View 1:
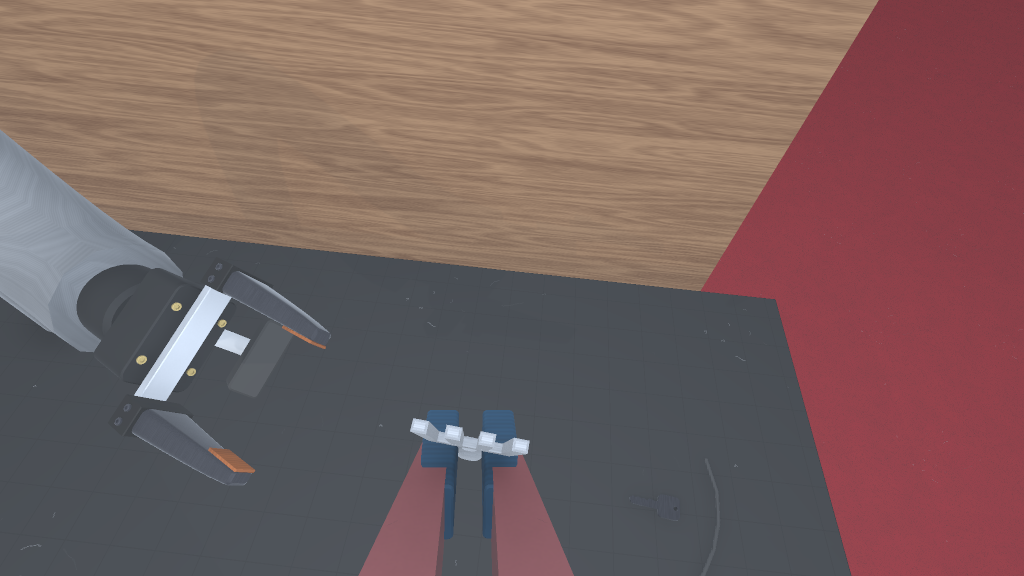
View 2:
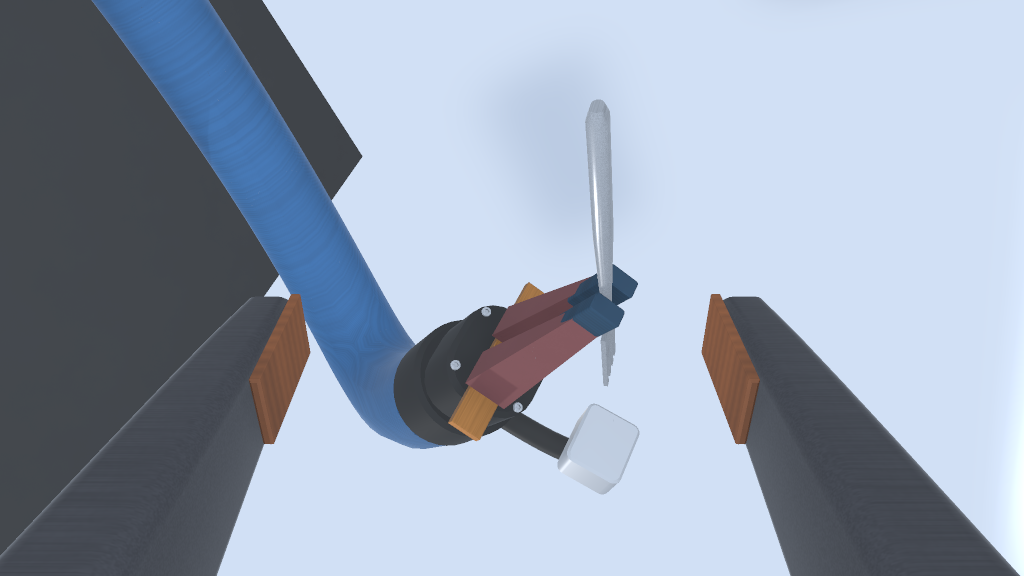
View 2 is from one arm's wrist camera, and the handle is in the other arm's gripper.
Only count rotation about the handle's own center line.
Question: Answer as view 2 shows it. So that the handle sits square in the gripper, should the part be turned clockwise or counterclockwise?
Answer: Clockwise
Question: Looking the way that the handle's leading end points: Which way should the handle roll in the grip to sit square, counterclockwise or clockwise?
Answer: Counterclockwise
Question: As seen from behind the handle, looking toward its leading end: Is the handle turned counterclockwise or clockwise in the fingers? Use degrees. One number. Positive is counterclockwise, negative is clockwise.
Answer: -10
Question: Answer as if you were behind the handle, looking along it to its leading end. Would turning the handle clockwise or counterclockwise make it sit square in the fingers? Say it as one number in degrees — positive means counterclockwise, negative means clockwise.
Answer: 10
